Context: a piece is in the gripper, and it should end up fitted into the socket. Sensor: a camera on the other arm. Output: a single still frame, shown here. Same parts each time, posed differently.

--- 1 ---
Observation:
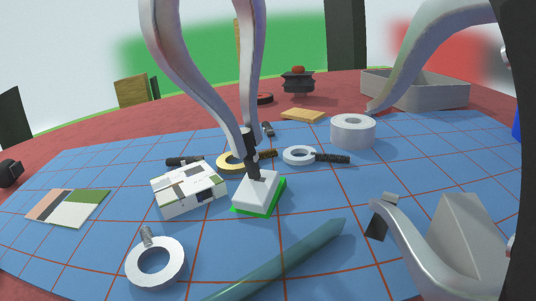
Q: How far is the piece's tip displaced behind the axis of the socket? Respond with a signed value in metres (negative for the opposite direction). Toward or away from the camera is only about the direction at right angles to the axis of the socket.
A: 0.003

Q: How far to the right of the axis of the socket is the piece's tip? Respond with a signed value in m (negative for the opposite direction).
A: -0.003

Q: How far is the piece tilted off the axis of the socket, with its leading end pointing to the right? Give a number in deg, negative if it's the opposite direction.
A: -2
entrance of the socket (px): x=260, y=179
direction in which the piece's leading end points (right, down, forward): [0.15, 0.79, 0.59]

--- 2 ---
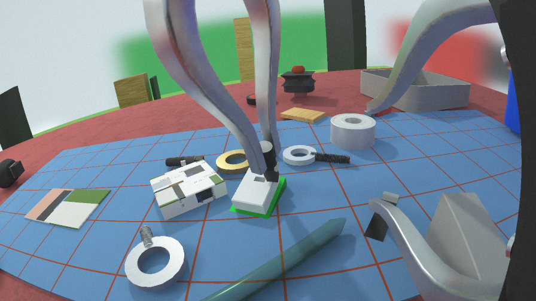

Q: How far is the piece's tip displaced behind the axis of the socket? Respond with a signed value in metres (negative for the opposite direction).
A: -0.004

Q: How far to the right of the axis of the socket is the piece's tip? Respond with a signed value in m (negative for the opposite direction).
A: 0.008
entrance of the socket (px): x=260, y=179
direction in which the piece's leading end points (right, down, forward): [0.14, 0.55, 0.82]

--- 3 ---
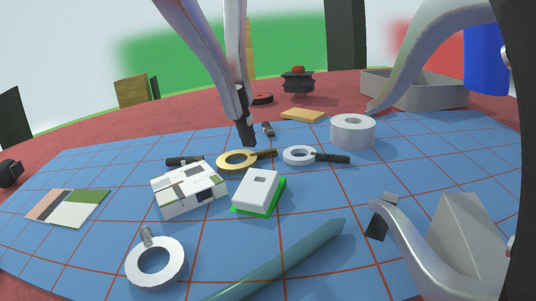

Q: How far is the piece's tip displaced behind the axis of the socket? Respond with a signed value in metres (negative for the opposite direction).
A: 0.000

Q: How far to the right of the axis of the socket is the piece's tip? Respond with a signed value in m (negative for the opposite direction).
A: 0.000

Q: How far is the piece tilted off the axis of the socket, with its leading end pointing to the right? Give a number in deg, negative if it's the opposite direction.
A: 0
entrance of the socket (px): x=260, y=179
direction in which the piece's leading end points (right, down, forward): [0.18, 0.75, 0.63]

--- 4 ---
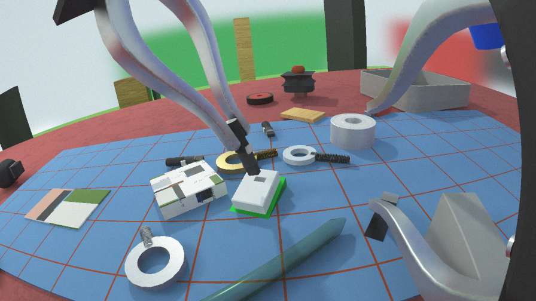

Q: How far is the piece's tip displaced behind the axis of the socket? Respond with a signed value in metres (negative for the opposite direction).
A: -0.003

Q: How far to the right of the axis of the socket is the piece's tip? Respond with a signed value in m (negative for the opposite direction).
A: -0.002

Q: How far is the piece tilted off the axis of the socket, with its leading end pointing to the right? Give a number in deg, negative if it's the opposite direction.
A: 8
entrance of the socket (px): x=260, y=179
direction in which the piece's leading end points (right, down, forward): [0.36, 0.84, 0.41]

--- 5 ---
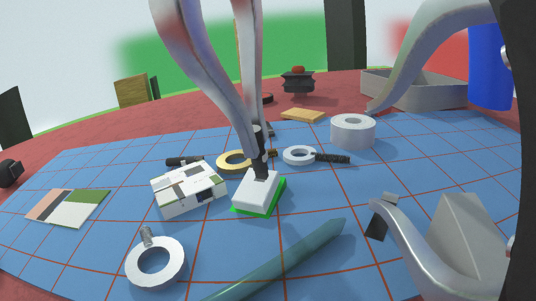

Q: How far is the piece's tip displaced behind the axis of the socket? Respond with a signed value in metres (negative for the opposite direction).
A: -0.004

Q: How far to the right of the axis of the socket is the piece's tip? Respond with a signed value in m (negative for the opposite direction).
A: 0.002

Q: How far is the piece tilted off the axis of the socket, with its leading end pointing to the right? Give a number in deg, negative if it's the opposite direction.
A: -3
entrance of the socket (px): x=260, y=179
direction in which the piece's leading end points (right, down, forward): [0.12, 0.76, 0.64]

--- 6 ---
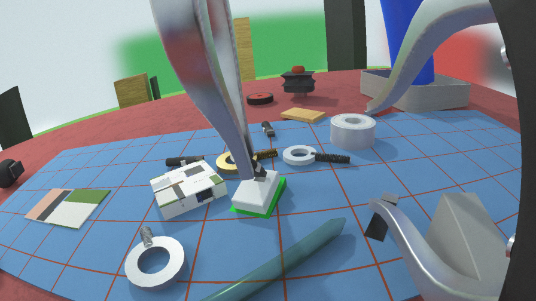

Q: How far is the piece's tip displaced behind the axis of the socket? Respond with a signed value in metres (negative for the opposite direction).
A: 0.003

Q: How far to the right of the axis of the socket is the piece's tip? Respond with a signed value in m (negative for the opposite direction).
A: 0.002

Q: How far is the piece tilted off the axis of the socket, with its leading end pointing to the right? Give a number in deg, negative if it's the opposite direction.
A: 15
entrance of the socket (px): x=260, y=179
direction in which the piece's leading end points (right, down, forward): [0.32, 0.34, 0.88]

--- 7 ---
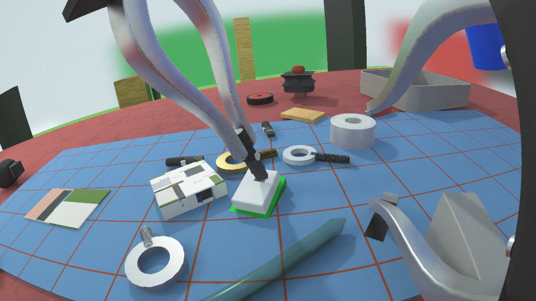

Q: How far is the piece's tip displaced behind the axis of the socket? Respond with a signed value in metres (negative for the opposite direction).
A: -0.002

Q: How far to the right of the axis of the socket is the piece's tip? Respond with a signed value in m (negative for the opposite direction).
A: 0.002

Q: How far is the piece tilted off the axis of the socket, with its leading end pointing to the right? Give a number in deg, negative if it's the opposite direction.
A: 13
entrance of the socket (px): x=260, y=179
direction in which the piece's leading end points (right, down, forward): [0.41, 0.76, 0.51]

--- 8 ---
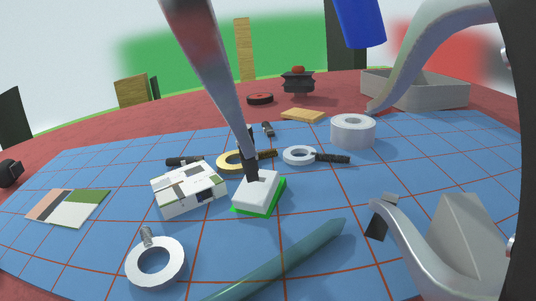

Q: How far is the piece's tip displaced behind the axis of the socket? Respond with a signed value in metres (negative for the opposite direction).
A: -0.006

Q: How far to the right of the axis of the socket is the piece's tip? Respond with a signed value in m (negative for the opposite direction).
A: -0.004

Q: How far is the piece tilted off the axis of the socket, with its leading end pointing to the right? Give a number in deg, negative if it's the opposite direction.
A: -5
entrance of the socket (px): x=260, y=179
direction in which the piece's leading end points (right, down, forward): [0.11, 0.82, 0.56]
